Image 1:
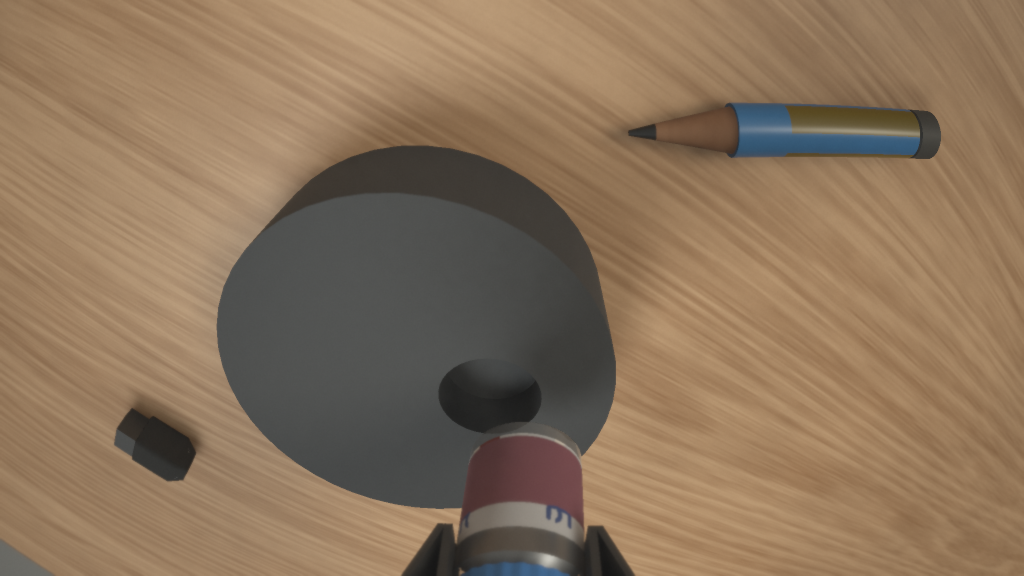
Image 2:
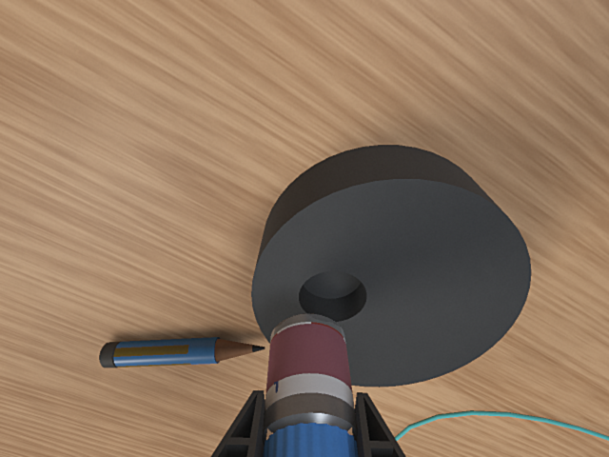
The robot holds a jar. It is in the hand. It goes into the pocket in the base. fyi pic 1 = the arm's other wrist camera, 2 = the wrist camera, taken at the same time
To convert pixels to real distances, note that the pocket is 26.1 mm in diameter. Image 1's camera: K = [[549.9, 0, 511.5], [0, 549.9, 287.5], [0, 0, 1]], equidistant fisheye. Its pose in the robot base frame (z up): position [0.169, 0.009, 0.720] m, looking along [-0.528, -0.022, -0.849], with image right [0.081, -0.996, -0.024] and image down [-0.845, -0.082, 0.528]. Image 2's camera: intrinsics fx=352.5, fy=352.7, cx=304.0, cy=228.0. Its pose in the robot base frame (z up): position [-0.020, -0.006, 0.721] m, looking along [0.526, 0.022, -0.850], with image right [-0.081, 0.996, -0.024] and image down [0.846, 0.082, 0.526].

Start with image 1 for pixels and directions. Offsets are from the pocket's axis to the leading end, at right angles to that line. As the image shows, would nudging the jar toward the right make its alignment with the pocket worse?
Yes
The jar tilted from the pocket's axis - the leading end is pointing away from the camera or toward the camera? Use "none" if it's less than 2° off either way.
none
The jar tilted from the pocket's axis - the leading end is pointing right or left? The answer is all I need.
Right
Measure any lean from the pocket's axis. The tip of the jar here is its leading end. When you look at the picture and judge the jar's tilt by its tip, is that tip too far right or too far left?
The tip is too far right.
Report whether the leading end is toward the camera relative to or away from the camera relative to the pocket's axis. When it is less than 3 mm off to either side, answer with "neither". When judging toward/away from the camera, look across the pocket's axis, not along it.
neither
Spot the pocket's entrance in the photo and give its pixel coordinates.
x=489, y=398
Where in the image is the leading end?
x=526, y=454
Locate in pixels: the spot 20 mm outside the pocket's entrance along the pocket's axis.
x=484, y=458
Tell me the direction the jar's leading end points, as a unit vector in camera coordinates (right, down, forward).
[0.06, -0.51, 0.86]
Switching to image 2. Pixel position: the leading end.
x=307, y=335
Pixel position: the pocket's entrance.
x=332, y=297
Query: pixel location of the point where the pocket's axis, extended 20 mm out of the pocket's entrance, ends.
x=335, y=339
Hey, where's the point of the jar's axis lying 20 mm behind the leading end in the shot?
x=309, y=390
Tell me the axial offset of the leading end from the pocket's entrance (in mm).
18 mm
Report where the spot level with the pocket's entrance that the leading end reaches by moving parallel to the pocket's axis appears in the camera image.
x=308, y=297
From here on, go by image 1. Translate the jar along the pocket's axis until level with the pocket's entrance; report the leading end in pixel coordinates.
x=526, y=398
